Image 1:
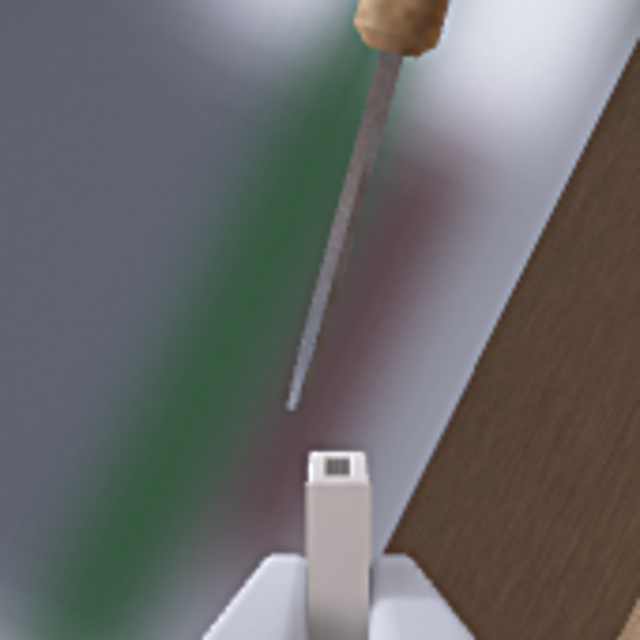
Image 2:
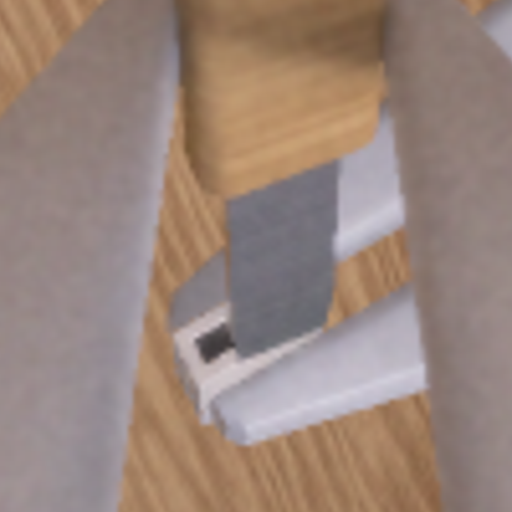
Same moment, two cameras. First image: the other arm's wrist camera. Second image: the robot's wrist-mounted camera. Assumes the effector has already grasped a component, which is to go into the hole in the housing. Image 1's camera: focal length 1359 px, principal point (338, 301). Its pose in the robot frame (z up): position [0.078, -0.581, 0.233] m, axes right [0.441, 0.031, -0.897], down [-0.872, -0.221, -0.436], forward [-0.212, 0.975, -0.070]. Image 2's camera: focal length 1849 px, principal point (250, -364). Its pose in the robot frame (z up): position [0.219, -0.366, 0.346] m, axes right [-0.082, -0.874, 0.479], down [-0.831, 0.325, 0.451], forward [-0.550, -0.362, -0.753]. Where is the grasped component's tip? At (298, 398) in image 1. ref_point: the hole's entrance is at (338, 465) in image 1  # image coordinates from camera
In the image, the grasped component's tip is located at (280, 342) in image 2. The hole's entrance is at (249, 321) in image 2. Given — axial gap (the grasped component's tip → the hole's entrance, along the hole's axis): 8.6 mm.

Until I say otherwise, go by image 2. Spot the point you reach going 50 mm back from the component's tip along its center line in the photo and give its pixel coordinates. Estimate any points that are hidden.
(281, 112)
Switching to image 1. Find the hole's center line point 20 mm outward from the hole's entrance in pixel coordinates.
(338, 305)
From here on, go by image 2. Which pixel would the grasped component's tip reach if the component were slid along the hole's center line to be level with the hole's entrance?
(279, 353)
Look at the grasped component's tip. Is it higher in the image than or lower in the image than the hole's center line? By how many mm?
lower, 4 mm
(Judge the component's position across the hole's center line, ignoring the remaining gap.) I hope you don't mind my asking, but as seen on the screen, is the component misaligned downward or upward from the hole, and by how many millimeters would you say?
Downward, 4 mm
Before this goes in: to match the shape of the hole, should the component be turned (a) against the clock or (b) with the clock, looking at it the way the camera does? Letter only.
a
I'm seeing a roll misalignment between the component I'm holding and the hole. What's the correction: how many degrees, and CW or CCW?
7° CCW
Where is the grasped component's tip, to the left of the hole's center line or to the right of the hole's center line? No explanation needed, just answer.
right
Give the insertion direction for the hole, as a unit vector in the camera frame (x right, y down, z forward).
[-0.01, 0.49, 0.87]
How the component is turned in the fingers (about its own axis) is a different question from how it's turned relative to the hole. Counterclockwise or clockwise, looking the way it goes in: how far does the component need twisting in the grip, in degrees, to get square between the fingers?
clockwise, 23 degrees
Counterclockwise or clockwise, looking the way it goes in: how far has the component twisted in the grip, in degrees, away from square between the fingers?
counterclockwise, 23 degrees
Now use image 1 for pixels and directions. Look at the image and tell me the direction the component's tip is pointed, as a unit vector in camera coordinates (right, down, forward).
[-0.26, 0.95, 0.20]
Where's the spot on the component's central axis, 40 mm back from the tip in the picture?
(384, 81)
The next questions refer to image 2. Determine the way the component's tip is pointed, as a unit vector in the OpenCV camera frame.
[0.01, 0.72, 0.69]
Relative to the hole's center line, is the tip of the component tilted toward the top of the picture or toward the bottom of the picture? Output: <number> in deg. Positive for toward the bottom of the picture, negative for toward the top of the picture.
17
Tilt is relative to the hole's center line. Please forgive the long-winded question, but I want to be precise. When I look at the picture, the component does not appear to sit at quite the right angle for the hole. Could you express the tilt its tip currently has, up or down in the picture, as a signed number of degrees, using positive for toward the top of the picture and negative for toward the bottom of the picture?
-17°
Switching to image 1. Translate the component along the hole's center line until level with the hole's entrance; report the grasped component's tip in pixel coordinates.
(298, 467)
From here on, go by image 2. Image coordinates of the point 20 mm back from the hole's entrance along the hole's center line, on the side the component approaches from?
(250, 292)
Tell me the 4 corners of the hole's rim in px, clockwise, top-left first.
(192, 339), (292, 280), (305, 303), (205, 363)
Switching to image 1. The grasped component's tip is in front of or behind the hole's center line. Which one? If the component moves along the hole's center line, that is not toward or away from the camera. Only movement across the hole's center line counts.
in front
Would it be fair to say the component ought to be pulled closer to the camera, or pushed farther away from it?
pushed
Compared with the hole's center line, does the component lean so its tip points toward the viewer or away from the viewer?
away
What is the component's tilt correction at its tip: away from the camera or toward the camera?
The tip needs 8° toward the camera.
